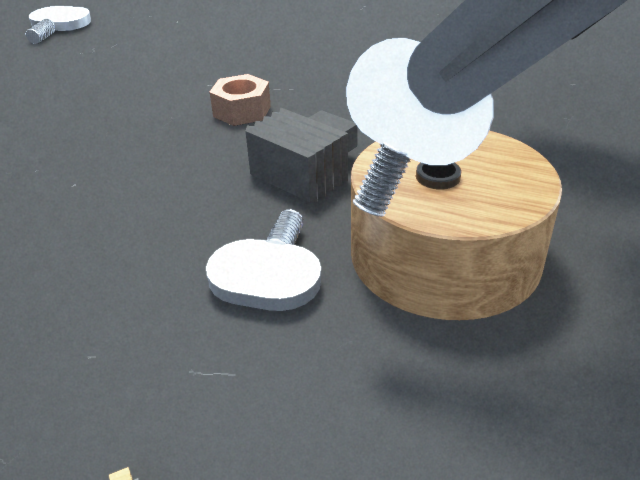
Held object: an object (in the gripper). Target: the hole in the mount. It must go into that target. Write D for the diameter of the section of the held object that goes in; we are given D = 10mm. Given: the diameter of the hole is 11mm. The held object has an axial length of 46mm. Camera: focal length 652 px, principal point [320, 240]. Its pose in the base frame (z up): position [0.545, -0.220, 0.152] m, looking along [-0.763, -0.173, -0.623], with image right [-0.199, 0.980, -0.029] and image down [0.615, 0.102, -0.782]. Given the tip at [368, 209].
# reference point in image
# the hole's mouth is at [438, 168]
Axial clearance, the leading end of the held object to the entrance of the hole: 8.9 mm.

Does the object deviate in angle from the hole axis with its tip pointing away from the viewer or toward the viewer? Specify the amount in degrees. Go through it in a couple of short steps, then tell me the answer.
If it were straight, the object would be seen about 54° from end-on
It's seen about 78° from end-on
Its top leans 78 - 54 = 24° away from the viewer, so its tip points toward the viewer
So: 24° toward

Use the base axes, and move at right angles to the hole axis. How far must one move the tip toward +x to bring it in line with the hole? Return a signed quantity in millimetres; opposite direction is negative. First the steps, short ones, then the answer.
Move to the right ≈ 20.2 mm, along [-0.06, 1.00, 0.00]
Move away from the viewer ≈ 36.9 mm, along [-1.00, -0.06, 0.00]
x: 20.2 × -0.06 + 36.9 × -1.0 = -38.1 mm
So: -38.1

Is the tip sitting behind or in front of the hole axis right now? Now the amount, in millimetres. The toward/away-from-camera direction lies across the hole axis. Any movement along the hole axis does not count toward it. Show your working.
Tip at [368, 209], hole at [438, 168]
Gap along the axis ≈ 8.9 mm
Pushed straight in, it lands at [367, 234]
Its miss has a component of 69.0 px toward the viewer
Scale that way ≈ 1.87 px/mm
Offset = 69.0 / 1.87 = 36.9 mm
So: 36.9 mm in front

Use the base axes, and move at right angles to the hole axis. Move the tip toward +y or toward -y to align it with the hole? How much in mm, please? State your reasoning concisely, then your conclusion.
Move to the right ≈ 20.2 mm, along [-0.06, 1.00, 0.00]
Move away from the viewer ≈ 36.9 mm, along [-1.00, -0.06, 0.00]
y: 20.2 × 1.0 + 36.9 × -0.06 = 18.0 mm
So: 18.0 mm +y

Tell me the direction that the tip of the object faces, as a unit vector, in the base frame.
[0.40, -0.35, -0.85]

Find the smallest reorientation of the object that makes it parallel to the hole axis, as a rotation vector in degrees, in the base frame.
[21, 24, 0]

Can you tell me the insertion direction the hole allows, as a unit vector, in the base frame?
[0.00, 0.00, -1.00]

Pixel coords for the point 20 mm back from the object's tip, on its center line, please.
[399, 143]

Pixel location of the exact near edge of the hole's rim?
[438, 178]

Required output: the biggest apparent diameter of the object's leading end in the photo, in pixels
34

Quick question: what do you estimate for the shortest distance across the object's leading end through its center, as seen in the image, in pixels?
7

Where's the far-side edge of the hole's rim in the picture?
[438, 160]

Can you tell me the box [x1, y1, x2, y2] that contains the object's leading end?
[352, 201, 383, 217]

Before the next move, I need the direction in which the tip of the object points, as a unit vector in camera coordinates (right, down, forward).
[-0.40, 0.87, 0.29]

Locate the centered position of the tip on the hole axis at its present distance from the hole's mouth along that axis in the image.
[441, 145]

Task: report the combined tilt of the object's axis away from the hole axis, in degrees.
32
